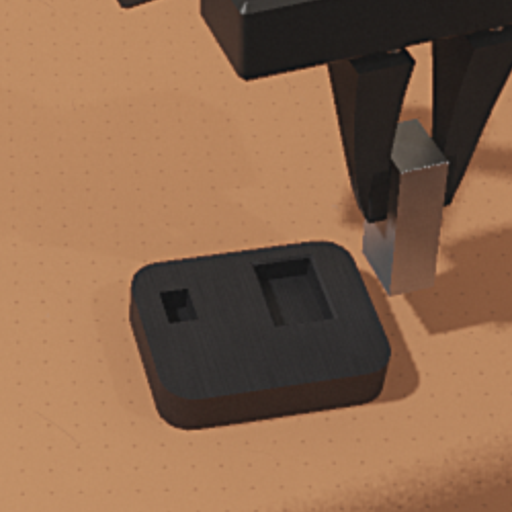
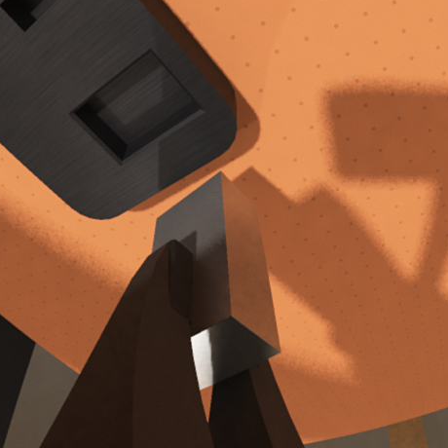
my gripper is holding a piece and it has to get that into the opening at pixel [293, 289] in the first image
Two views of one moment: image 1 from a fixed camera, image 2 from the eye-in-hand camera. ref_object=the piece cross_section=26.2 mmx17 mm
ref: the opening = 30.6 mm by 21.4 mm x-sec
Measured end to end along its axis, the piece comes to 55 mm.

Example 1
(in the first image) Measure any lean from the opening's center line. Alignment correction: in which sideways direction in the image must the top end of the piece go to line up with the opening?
Right
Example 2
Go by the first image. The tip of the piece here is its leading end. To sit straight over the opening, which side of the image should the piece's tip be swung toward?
Left
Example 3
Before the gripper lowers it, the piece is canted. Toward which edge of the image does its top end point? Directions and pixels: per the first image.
Left
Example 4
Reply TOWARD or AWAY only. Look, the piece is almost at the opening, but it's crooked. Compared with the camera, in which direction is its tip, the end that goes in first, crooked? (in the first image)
TOWARD
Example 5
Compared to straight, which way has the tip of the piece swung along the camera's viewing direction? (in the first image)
Toward the camera
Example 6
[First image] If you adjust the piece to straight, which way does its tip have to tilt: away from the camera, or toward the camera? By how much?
Away from the camera, 4.4 degrees
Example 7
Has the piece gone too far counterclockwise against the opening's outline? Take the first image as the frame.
Yes
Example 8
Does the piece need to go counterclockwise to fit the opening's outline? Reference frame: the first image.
No
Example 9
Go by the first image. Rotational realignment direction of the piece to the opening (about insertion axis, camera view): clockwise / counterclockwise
clockwise
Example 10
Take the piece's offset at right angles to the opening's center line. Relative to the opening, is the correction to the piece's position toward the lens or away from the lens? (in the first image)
Toward the lens
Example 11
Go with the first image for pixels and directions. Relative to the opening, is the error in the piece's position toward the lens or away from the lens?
Away from the lens
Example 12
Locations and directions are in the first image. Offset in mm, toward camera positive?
-14 mm
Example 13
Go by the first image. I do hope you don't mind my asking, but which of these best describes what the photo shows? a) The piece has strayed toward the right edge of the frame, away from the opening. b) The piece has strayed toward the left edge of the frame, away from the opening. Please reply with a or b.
a
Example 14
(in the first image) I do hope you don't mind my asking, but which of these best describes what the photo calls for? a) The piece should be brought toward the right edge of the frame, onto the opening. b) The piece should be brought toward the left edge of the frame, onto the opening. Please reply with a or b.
b
